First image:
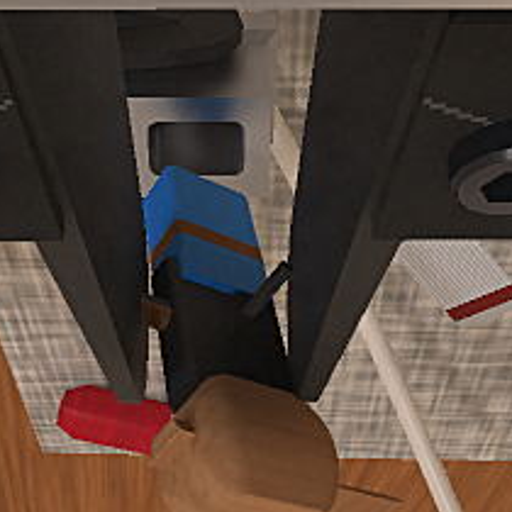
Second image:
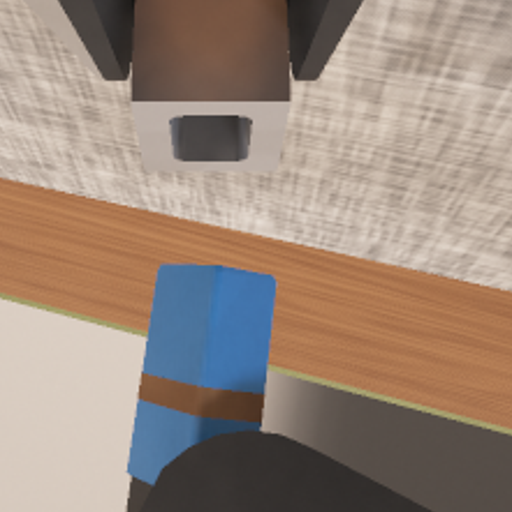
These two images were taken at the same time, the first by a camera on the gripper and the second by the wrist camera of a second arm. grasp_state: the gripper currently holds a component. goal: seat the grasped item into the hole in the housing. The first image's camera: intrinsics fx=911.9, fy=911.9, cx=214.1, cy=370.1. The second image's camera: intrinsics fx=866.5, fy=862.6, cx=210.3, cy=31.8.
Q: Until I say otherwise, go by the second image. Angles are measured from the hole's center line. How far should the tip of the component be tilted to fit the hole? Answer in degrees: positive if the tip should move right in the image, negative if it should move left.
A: -7.8°

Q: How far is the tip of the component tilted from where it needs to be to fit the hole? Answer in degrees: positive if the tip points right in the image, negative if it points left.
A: +7.8°

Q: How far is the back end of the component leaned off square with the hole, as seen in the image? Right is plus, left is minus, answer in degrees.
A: -7.8°

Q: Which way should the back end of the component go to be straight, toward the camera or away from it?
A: Toward the camera, by 8.3°.
